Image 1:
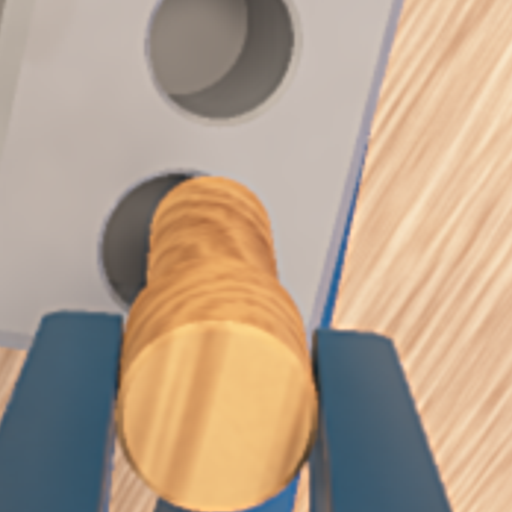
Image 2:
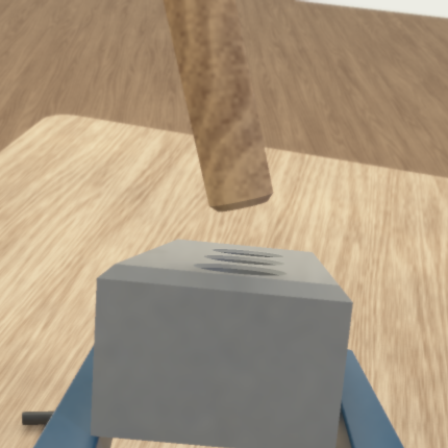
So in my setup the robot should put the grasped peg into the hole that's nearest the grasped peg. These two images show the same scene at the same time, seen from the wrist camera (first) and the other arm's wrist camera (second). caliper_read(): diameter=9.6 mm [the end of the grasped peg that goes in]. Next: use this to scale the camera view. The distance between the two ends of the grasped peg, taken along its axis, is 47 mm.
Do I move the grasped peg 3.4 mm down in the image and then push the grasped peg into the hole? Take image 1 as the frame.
Not yet. Swing the grasped peg's rear end 17 degrees right, pivoting on its tip. Then make that move, and guide it straight in.
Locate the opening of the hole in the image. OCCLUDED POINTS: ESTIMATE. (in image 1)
(175, 248)
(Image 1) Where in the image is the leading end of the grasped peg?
(211, 232)
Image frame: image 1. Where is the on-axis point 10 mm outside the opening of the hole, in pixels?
(212, 278)
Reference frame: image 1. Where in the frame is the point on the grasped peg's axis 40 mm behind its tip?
(216, 386)
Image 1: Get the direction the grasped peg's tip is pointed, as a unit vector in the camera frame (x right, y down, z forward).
[-0.05, -0.35, 0.93]
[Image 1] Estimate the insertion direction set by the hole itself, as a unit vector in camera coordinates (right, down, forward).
[-0.35, -0.34, 0.88]
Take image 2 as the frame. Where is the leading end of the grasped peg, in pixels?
(242, 206)
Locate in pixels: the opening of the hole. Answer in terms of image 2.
(240, 269)
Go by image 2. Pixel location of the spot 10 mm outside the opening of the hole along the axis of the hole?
(246, 198)
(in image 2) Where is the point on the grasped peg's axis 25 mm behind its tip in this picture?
(203, 22)
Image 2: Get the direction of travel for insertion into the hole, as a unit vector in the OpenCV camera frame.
[-0.10, 0.97, 0.23]
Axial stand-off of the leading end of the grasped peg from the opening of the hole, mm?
8.8 mm
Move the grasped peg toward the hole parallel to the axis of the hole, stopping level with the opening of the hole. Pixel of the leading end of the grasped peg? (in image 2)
(237, 266)
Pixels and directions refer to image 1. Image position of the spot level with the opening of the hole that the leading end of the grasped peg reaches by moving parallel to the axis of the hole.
(179, 208)
